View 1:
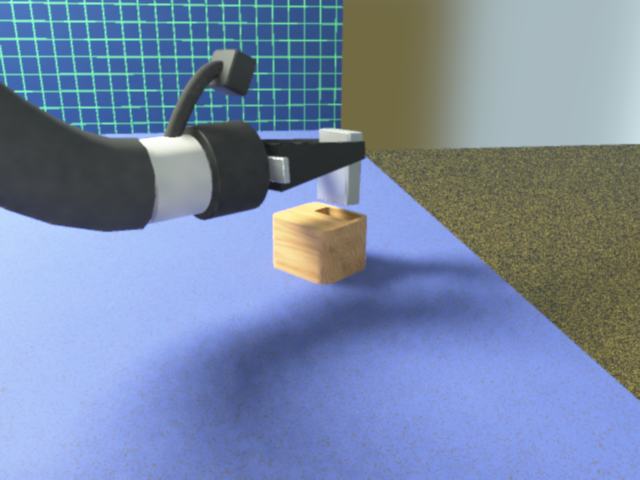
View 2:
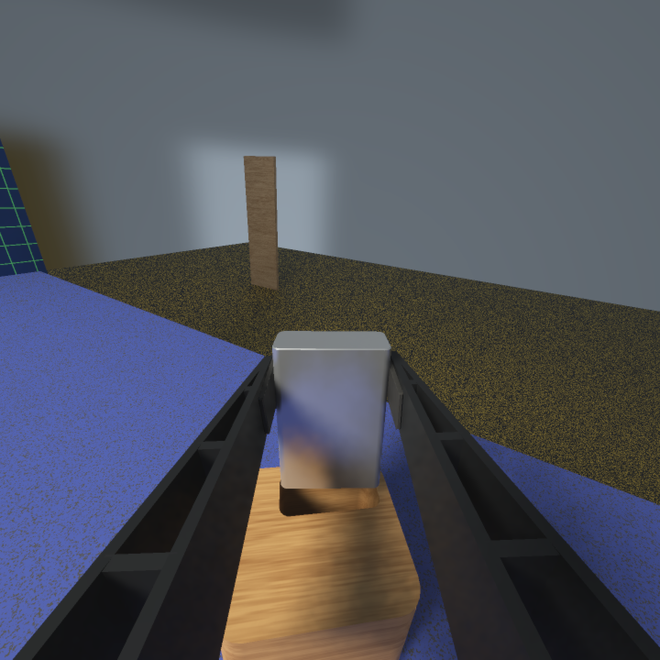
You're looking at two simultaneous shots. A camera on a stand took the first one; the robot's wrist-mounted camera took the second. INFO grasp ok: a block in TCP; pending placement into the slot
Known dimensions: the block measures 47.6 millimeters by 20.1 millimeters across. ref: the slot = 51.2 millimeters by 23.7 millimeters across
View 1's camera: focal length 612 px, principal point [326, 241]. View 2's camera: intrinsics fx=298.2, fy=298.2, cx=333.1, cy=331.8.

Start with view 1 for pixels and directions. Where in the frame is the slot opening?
[337, 213]
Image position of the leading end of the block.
[337, 200]
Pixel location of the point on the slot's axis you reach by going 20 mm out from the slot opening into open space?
[338, 195]
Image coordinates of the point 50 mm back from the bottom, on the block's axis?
[340, 153]
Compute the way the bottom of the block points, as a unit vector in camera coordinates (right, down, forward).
[-0.04, 0.96, 0.26]
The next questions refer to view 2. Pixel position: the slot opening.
[328, 490]
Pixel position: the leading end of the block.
[330, 472]
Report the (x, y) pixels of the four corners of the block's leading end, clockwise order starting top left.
[286, 458], [373, 457], [379, 488], [281, 488]
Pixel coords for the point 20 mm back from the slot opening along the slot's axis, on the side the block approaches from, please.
[330, 462]
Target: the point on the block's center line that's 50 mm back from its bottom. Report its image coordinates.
[331, 386]
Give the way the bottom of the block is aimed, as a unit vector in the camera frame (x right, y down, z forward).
[-0.01, 0.93, 0.35]
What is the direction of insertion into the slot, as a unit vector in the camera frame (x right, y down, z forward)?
[-0.06, 0.90, 0.42]
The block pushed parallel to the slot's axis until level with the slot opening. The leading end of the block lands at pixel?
[328, 490]
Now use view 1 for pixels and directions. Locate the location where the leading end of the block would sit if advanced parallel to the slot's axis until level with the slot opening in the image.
[337, 213]
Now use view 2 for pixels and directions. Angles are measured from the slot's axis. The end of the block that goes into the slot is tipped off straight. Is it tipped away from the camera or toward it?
toward
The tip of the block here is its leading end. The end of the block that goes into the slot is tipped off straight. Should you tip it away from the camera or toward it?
away
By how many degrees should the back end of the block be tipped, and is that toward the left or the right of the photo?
3°, toward the right.
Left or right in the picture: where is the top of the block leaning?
Left
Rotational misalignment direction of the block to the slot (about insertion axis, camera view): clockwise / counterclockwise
clockwise
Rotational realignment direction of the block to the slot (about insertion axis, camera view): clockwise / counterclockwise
counterclockwise
